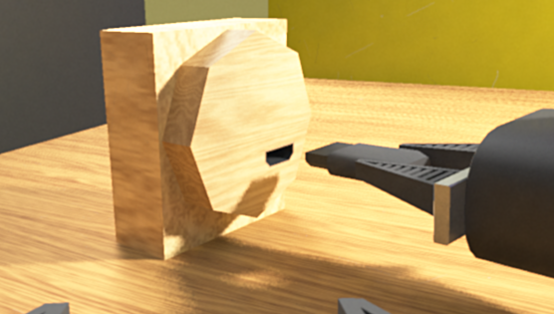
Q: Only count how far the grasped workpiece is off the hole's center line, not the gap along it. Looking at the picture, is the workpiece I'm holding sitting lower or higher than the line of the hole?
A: higher

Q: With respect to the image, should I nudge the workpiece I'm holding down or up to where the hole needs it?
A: down

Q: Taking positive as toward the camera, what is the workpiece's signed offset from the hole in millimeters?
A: -2.9 mm

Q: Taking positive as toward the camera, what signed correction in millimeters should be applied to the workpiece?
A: +2.9 mm

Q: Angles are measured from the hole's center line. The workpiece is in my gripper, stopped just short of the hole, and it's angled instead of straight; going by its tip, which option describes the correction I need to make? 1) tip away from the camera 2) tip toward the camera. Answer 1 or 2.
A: 2
